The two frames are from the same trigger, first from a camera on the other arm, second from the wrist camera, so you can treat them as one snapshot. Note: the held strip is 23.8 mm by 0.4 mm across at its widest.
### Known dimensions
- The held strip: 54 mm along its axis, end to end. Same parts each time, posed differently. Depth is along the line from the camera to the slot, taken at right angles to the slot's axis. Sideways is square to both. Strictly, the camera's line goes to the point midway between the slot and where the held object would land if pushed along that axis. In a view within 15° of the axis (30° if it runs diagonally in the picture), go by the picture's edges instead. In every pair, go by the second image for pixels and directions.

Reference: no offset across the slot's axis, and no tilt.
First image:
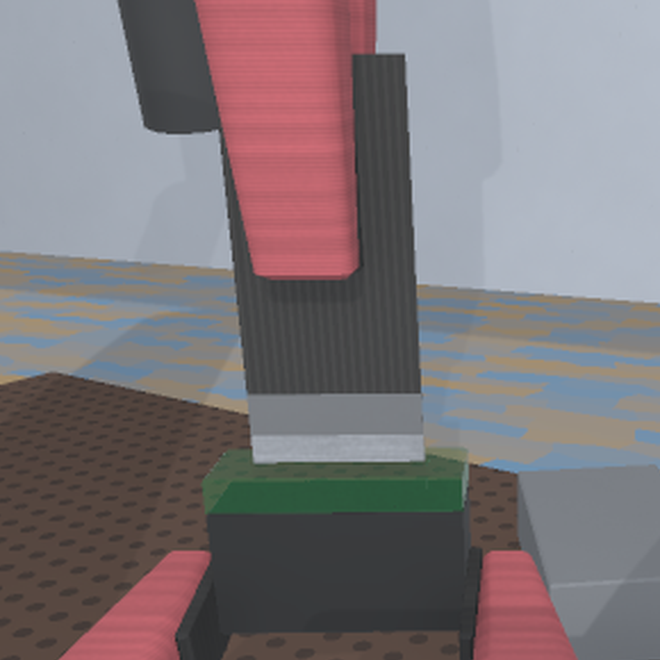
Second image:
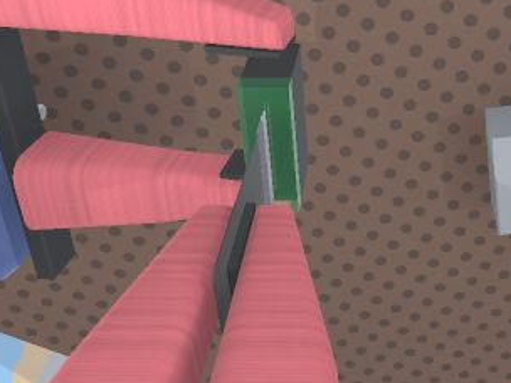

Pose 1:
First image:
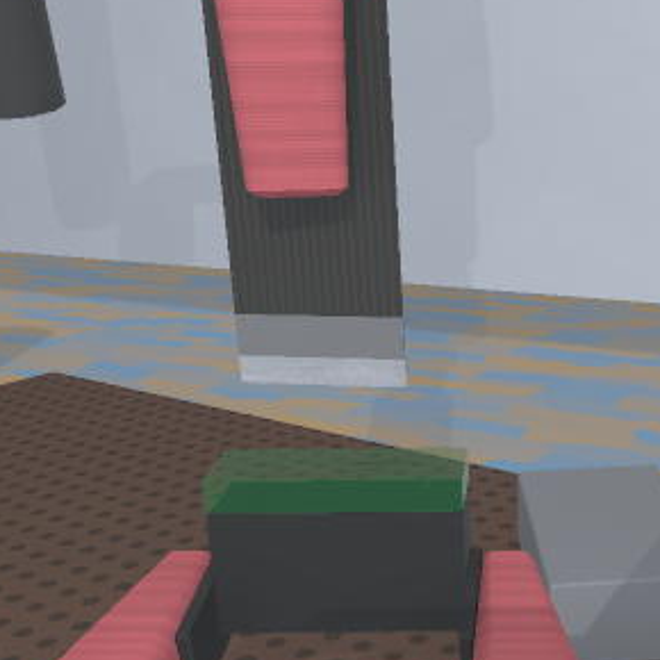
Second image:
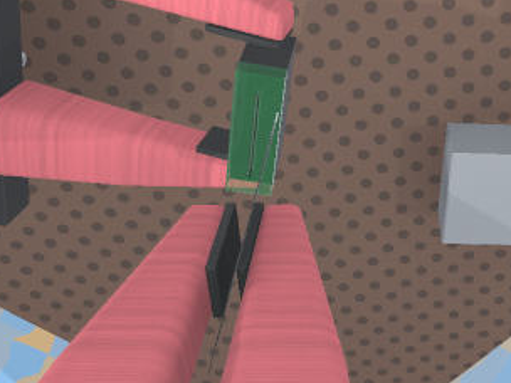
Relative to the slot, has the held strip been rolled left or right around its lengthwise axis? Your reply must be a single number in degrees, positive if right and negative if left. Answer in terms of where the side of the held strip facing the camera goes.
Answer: 6.6
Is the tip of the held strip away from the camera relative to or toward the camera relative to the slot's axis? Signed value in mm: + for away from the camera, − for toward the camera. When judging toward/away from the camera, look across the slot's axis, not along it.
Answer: -3.0
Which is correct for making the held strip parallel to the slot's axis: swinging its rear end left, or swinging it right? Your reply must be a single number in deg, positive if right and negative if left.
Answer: -0.2
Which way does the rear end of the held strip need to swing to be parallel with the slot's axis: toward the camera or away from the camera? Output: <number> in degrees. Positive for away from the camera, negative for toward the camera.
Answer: 0.0
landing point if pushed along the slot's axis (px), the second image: (273, 132)
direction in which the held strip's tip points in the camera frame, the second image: [-0.03, -0.49, 0.87]

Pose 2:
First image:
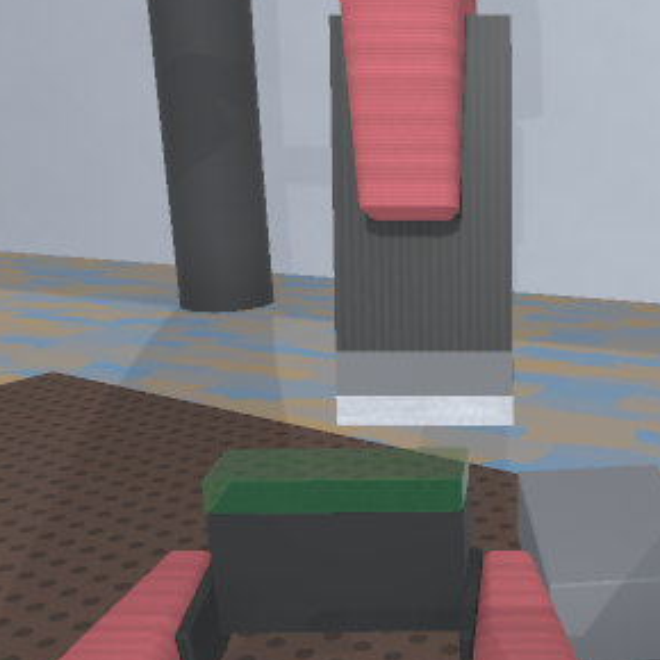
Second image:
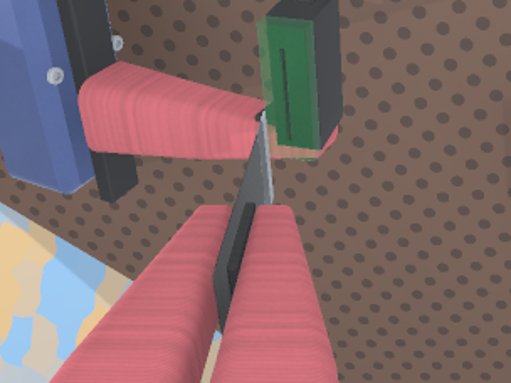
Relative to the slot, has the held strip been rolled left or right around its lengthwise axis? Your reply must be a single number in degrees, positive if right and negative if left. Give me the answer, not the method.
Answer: 0.0
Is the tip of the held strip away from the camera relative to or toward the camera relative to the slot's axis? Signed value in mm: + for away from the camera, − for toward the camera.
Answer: 11.8
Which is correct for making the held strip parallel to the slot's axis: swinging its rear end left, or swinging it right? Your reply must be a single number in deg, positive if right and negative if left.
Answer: -11.5
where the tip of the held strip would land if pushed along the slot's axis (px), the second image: (279, 140)
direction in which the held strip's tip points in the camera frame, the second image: [-0.02, -0.49, 0.87]

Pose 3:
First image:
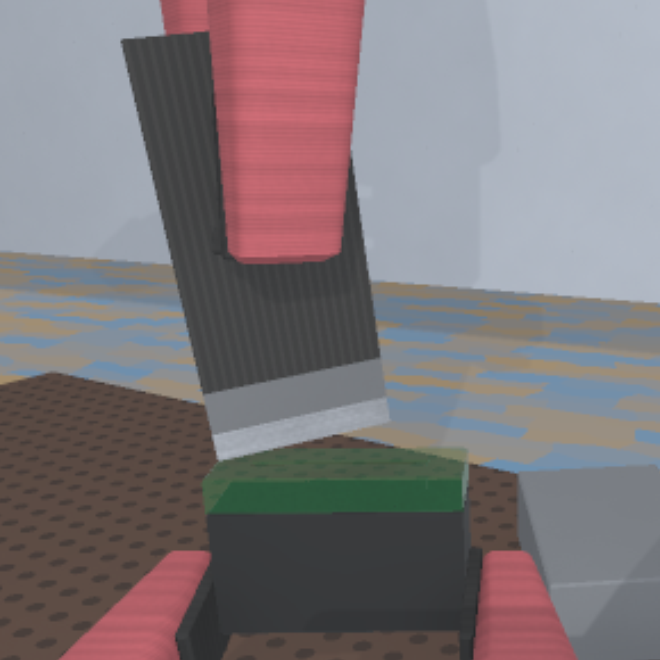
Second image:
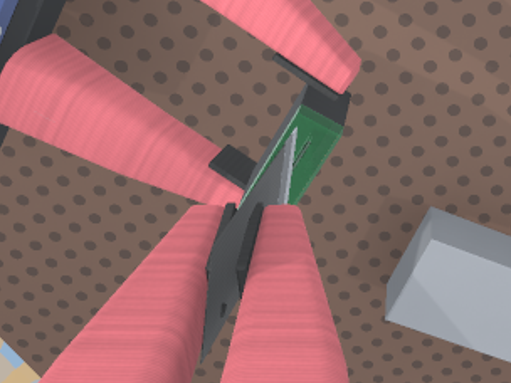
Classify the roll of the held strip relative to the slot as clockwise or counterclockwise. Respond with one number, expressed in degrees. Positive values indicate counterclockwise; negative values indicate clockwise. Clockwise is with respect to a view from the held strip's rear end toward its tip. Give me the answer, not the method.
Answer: 21.7
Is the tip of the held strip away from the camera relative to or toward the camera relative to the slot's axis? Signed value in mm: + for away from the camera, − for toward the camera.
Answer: -4.3
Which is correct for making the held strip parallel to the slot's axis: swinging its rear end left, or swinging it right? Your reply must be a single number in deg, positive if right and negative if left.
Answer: 6.8
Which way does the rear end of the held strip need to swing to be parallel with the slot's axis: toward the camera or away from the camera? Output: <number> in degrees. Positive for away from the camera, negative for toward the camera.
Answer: 4.6
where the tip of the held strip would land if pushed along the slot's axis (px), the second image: (293, 165)
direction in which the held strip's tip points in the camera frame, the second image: [0.10, -0.33, 0.94]
